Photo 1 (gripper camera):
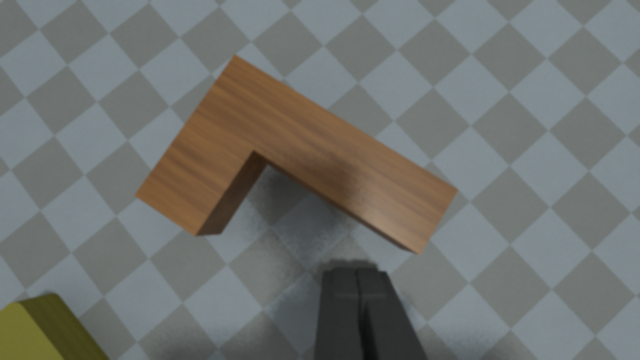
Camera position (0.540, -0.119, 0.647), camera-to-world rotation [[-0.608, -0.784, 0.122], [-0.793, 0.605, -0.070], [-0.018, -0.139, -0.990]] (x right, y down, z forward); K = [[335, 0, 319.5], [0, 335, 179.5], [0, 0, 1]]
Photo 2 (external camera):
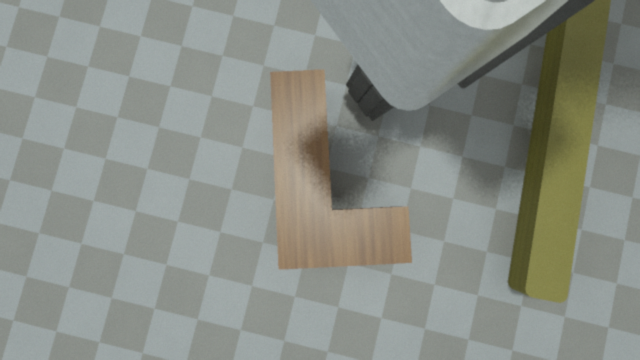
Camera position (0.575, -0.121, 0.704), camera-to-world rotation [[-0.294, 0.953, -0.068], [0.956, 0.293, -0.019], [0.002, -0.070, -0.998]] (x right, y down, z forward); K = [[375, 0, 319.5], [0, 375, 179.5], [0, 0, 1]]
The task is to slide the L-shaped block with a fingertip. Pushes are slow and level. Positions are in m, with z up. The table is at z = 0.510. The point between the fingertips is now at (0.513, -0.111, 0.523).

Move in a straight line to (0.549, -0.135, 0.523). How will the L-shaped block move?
It slides, and turns counterclockwise by about 25° (seen from above).
